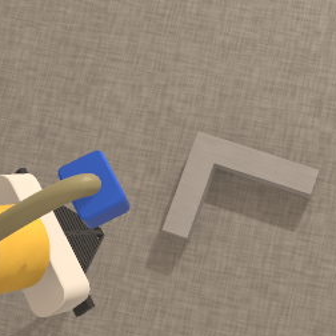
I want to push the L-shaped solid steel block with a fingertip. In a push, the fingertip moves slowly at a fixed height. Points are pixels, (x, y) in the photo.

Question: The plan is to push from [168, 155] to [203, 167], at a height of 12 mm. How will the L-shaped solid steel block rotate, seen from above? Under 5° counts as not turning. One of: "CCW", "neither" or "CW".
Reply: neither
